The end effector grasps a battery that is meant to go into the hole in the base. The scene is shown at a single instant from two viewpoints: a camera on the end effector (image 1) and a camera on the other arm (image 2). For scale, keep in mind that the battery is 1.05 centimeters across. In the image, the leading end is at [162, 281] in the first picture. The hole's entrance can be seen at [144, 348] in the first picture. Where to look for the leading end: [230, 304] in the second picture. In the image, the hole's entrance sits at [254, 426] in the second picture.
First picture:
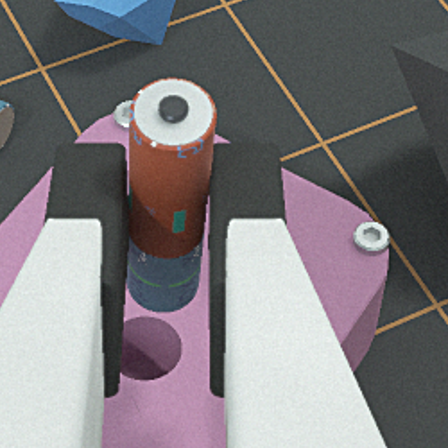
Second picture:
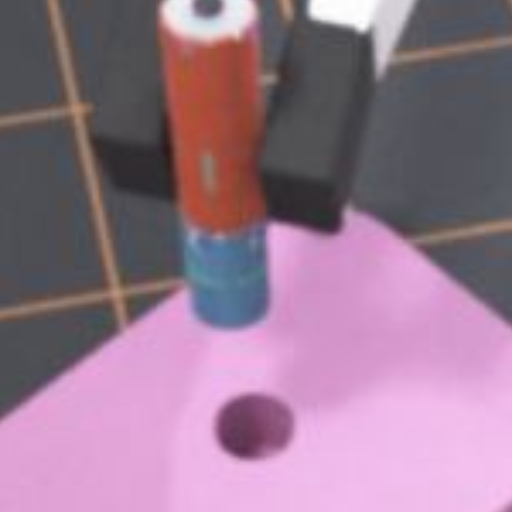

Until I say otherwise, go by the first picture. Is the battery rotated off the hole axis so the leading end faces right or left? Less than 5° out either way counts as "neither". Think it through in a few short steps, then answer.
Leading end at [162, 281]
30 mm back along its center line: [169, 172]
If it were straight, that would be at [162, 151]
The difference has a component of 6.5 px right
At about 7.78 px/mm, that's 6.5 / 7.78 = 0.8 mm
Its upper end leans asin(0.8 / 30) = 2° that way, so its leading end points left
Answer: neither
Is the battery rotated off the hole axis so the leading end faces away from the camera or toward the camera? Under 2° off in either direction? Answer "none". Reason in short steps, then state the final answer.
Leading end at [162, 281]
30 mm back along its center line: [169, 172]
If it were straight, that would be at [162, 151]
The difference has a component of 20.5 px toward the camera
At about 6.1 px/mm, that's 20.5 / 6.1 = 3.4 mm
Its upper end leans asin(3.4 / 30) = 7° that way, so its leading end points away from the camera
Answer: away
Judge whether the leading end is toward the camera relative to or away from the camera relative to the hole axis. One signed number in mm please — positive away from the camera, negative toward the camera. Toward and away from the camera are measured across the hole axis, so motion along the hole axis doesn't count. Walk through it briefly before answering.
The first picture: leading end at [162, 281], hole at [144, 348]
The second picture: leading end at [230, 304], hole at [254, 426]
Let g be the gap along the axis, d the offset away from the first picture's camera, and s the offset to the right in the first picture
s ≈ 2.8 mm
In the first picture it looks 9.5 mm out along the axis: 0.52 g + 0.85 d - 0.01 s = 9.5
In the second picture it looks 15.9 mm out along the axis: 0.57 g - 0.79 d + 0.24 s = 15.9
Solving: g = 22.9 mm, d = -2.8 mm
Answer: -2.8
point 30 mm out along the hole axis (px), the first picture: [142, 236]
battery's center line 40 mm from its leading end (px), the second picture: [210, 41]
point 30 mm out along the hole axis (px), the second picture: [244, 289]
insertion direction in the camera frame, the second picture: [-0.03, 0.46, 0.89]
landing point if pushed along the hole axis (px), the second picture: [239, 406]
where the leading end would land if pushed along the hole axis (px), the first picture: [162, 363]
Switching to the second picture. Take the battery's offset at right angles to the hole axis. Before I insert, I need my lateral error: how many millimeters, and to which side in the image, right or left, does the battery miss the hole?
1.8 mm, left
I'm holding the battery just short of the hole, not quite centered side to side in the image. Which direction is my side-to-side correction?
Rightward.
